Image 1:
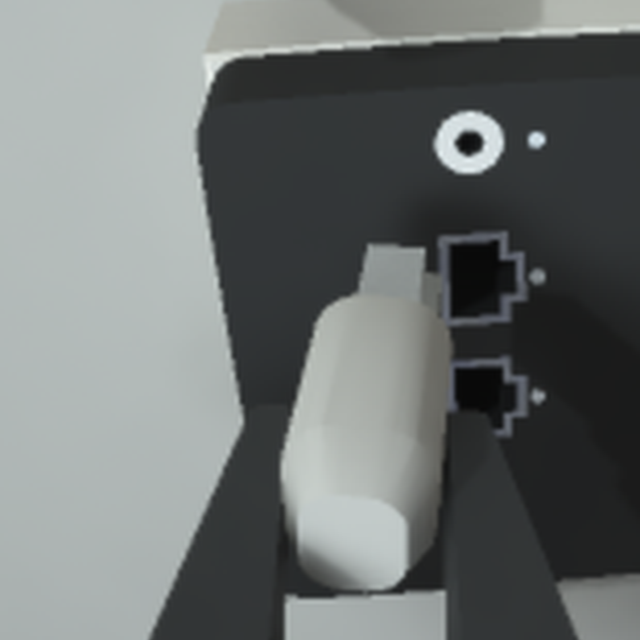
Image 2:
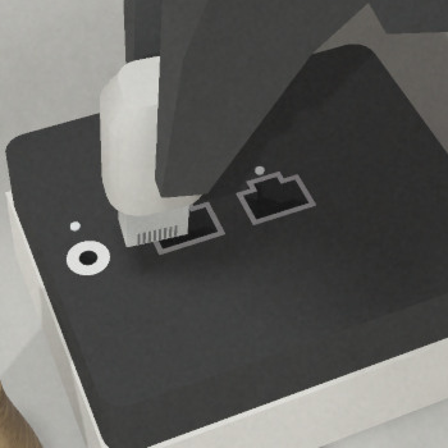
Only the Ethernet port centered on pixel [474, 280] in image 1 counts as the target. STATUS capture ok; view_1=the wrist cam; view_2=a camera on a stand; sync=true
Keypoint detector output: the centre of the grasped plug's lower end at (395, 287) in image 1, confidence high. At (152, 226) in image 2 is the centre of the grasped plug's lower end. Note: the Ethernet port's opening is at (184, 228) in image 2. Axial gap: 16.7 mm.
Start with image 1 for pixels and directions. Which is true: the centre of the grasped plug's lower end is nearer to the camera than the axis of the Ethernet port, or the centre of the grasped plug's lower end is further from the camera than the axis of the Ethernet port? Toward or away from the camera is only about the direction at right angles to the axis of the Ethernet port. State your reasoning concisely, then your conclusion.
Image 1: tip at (395, 287), Ethernet port at (474, 280)
Image 2: tip at (152, 226), Ethernet port at (184, 228)
Let g be the gap along the axis, d the offset away from image 1's camera, and s the offset to the right in image 1
s ≈ -10.1 mm
In image 1 it looks -0.5 mm out along the axis: 0.53 g + 0.85 d + 0.05 s = -0.5
In image 2 it looks -5.9 mm across the axis (right is positive): 0.92 d - 0.38 s = -5.9
Solving: g = 17.0 mm, d = -10.6 mm
So: Nearer
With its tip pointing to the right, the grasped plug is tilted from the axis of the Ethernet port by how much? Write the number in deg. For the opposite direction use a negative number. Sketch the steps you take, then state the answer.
Tip at (395, 287)
30 mm back along its center line: (367, 453)
If it were straight, that would be at (402, 451)
The difference has a component of 35.3 px to the left
At about 10.29 px/mm, that's 35.3 / 10.29 = 3.4 mm
Its back end leans asin(3.4 / 30) = 7° that way, so its tip points to the right
So: 7
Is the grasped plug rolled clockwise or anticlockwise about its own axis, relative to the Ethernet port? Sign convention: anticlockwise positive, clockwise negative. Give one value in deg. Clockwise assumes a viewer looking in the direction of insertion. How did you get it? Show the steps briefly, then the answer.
Across its tip, its midline runs from (358, 285) to (432, 290)
Matched to the Ethernet port, that would run from (358, 288) to (432, 287)
So it's rolled about 6° clockwise
So: -6
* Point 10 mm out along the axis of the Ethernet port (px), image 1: (481, 321)
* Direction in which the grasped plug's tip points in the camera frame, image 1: [0.06, -0.52, 0.85]
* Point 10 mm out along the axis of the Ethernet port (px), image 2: (183, 195)
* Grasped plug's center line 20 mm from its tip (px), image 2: (154, 163)
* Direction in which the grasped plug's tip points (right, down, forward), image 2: [-0.07, 0.65, 0.76]
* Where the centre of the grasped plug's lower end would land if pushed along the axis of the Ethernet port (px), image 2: (155, 281)
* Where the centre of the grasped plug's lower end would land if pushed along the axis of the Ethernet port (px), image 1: (392, 219)
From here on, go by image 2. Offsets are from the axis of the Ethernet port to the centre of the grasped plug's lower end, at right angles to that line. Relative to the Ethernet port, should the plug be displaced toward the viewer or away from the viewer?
Away from the viewer
